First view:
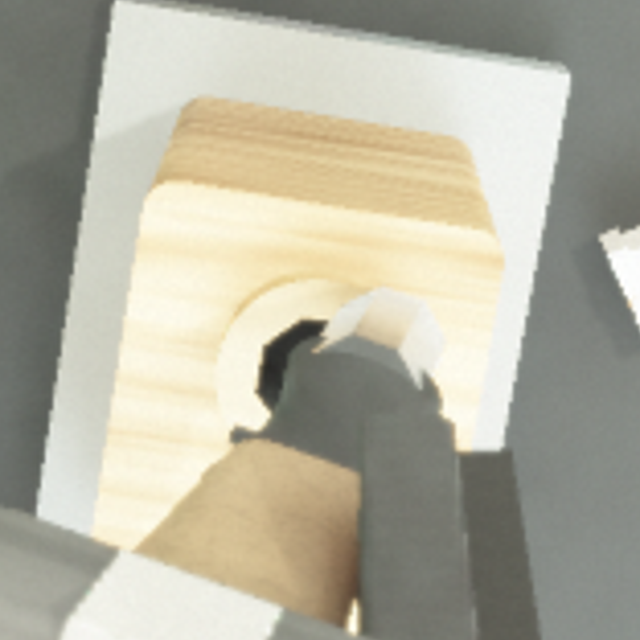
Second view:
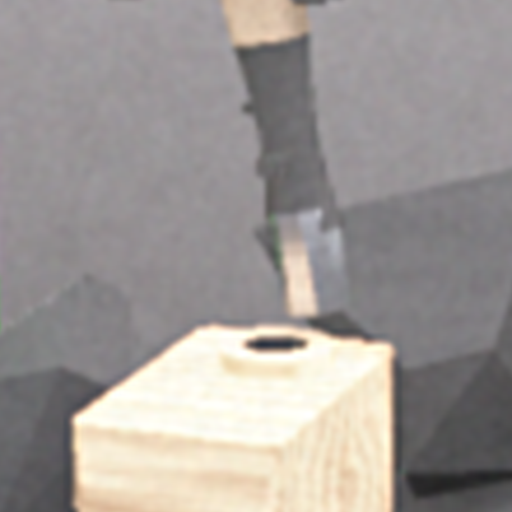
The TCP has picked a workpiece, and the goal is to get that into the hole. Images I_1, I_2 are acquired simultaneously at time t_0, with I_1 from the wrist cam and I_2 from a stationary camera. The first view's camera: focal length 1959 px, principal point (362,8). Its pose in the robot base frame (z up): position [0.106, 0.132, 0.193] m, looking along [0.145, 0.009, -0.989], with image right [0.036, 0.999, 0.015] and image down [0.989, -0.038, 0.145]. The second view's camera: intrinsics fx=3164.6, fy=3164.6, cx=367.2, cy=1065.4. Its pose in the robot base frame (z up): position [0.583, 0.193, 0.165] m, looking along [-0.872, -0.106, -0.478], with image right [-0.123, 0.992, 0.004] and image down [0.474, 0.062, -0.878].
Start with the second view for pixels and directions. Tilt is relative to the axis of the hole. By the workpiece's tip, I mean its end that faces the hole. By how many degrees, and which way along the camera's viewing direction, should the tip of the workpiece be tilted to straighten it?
4° away from the camera

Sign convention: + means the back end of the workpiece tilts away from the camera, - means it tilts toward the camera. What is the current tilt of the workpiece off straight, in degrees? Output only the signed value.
+4

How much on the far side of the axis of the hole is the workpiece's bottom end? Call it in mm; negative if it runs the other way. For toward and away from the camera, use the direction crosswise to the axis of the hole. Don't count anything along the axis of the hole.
3.2

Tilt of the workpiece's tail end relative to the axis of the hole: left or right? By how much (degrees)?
left, 10°

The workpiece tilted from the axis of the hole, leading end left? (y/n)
no
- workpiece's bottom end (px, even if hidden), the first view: (388,342)
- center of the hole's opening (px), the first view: (317,378)
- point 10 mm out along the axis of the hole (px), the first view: (316,423)
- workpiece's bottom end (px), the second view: (319,309)
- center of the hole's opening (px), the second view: (275,344)
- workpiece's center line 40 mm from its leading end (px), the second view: (266,10)
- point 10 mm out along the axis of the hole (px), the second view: (274,271)
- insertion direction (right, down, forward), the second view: [0.00, 0.88, 0.48]
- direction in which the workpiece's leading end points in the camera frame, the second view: [0.17, 0.89, 0.42]
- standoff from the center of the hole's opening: 4.0 mm
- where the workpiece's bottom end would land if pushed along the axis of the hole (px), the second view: (319,337)
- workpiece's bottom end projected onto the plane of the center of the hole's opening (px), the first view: (387,326)
